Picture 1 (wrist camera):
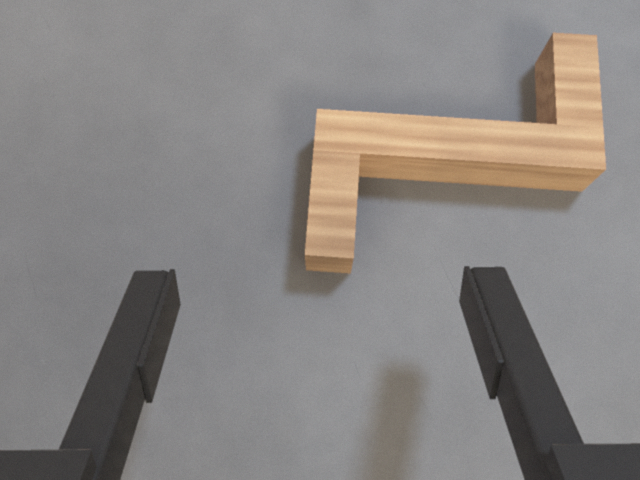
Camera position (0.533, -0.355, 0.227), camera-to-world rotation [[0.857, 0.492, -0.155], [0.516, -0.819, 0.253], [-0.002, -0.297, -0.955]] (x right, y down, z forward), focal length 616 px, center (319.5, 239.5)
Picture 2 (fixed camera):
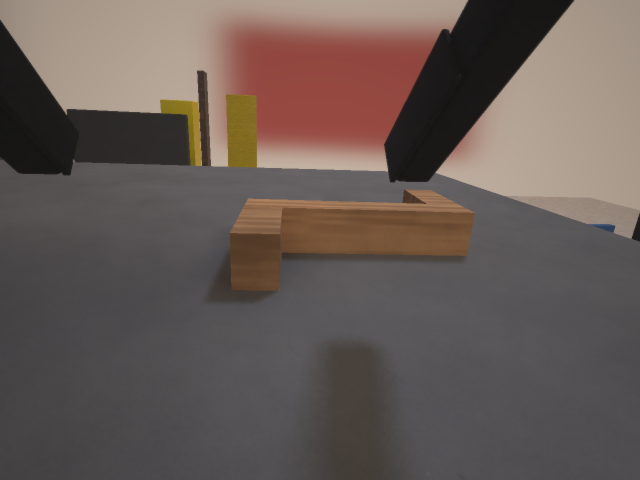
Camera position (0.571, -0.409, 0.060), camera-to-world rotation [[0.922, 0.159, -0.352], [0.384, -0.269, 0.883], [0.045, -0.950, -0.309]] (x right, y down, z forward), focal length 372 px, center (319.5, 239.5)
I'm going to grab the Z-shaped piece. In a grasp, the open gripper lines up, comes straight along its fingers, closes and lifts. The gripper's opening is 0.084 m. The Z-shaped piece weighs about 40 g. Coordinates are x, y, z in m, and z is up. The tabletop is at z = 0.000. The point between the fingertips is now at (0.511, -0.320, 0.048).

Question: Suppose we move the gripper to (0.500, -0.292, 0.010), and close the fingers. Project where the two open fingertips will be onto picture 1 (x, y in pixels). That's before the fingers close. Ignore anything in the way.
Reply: (220, 231) and (446, 229)

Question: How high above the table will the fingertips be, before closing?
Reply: 0.010 m

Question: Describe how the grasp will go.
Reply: It's held firmly, and lifts cleanly.

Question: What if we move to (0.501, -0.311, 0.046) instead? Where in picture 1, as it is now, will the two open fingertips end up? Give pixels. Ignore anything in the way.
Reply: (169, 244) and (443, 241)

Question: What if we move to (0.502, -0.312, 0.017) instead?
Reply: (189, 272) and (428, 270)

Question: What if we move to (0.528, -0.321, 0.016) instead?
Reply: (238, 333) and (483, 330)

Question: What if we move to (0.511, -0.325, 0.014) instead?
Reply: (191, 320) and (433, 318)

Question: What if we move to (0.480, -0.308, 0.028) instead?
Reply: (136, 223) and (383, 220)

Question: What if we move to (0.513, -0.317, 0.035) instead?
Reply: (197, 291) and (461, 288)

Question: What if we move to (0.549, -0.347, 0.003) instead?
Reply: (253, 435) and (496, 433)
